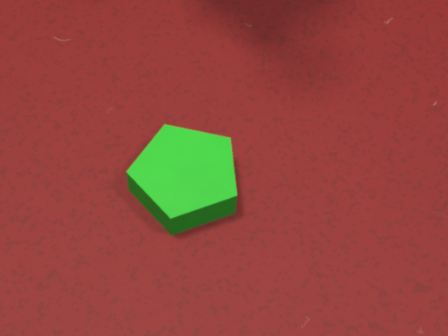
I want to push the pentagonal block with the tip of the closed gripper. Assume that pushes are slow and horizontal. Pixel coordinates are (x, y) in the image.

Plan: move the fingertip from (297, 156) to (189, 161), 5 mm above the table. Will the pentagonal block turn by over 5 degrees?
Yes
